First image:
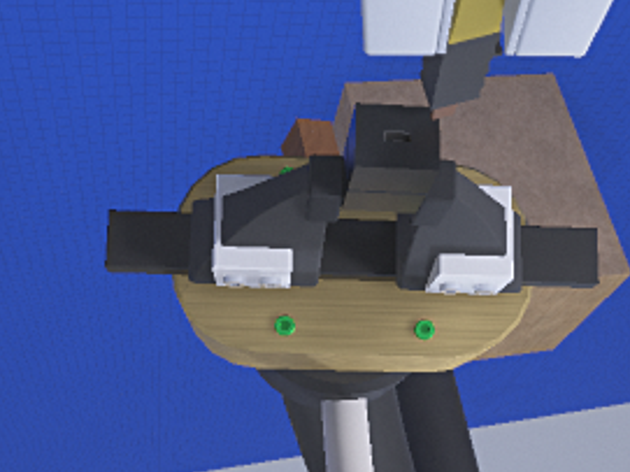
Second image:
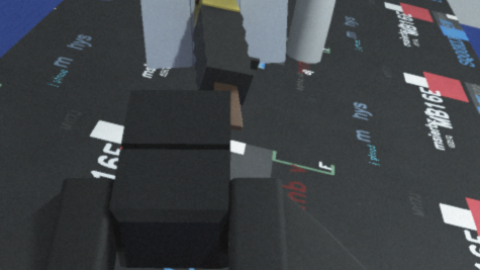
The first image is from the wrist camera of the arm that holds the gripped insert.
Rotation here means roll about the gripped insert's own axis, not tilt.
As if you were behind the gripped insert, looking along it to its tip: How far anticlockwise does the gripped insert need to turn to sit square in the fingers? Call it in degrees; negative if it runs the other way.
-16
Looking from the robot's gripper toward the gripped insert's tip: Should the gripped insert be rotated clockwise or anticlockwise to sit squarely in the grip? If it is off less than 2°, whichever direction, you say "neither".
Clockwise
